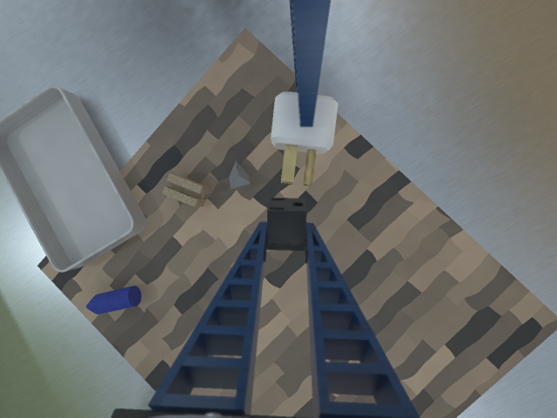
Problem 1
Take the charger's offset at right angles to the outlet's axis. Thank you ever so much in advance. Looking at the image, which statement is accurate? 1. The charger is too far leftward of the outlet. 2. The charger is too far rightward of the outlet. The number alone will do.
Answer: 2
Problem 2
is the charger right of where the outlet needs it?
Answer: yes
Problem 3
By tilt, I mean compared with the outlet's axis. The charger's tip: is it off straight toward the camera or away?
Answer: Toward, by 22°.
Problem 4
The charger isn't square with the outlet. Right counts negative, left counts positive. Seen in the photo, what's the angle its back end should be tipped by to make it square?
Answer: 5°
